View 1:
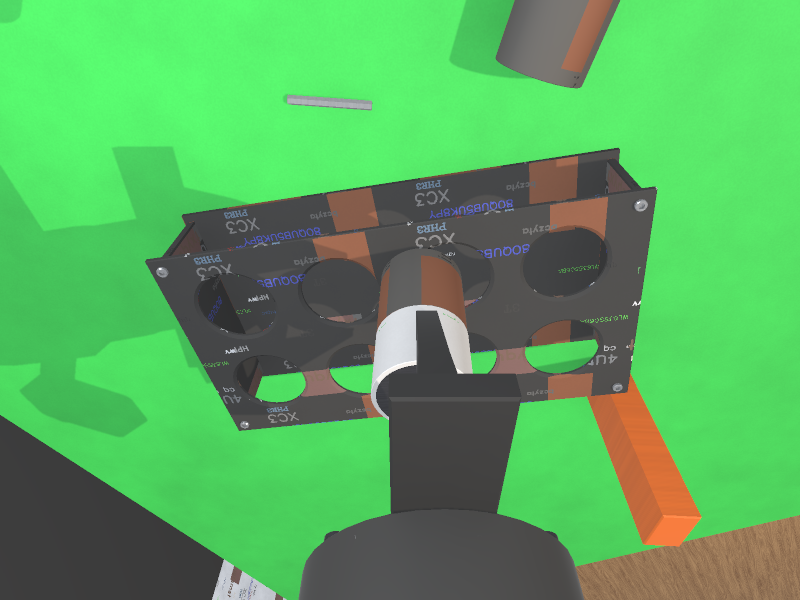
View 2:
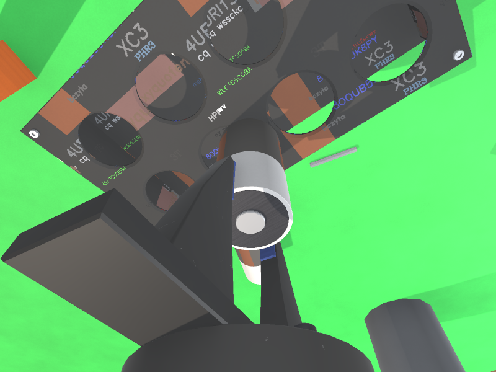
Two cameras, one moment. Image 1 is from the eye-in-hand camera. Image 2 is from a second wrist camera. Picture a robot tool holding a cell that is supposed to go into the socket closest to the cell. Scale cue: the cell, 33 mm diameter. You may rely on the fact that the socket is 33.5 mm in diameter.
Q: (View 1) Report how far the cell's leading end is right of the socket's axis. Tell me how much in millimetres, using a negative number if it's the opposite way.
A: -11.9
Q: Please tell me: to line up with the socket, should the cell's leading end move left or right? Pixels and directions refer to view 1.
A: right
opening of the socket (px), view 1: (450, 280)
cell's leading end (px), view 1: (421, 281)
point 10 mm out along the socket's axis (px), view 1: (451, 294)
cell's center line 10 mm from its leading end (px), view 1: (421, 296)
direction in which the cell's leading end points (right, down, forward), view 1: [0.03, -0.63, 0.77]
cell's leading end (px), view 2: (249, 146)
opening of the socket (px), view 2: (230, 154)
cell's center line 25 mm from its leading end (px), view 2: (249, 171)
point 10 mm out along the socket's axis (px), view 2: (230, 164)
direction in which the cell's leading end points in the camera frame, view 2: [0.00, -0.58, 0.81]
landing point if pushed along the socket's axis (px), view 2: (249, 145)
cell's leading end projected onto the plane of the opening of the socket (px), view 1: (421, 280)
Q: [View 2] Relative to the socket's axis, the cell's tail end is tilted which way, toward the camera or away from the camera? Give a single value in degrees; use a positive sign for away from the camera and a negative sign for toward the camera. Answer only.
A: -3
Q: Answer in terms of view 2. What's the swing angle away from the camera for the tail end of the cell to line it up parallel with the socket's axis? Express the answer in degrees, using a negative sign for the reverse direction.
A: 3
